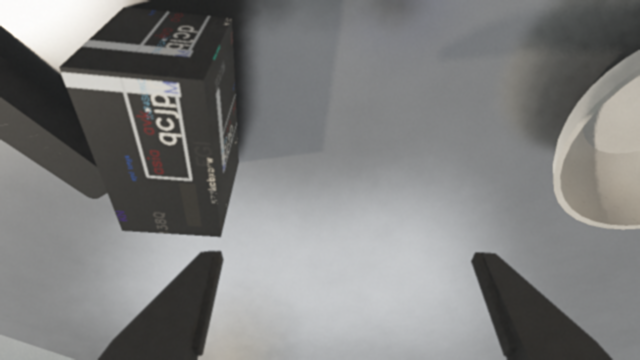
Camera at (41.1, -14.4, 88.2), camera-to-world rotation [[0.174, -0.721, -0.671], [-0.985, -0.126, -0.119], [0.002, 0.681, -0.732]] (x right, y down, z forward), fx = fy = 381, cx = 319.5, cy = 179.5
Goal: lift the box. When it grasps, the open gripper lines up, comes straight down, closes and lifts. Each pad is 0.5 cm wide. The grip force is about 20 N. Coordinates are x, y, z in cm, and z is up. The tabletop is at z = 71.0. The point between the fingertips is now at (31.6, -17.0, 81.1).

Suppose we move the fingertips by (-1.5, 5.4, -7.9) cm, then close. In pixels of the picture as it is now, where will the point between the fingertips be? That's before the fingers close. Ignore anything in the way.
(221, 123)

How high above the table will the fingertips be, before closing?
2.1 cm

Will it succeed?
No.

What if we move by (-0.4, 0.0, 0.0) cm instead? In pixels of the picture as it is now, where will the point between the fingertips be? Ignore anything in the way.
(345, 262)

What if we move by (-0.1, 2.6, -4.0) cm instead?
(275, 163)

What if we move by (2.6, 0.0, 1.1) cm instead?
(373, 229)

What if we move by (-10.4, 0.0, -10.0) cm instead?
(306, 224)

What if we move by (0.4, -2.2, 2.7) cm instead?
(439, 340)

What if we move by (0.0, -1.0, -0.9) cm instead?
(375, 235)

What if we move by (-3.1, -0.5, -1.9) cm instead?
(341, 262)

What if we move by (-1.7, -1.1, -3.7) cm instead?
(359, 208)
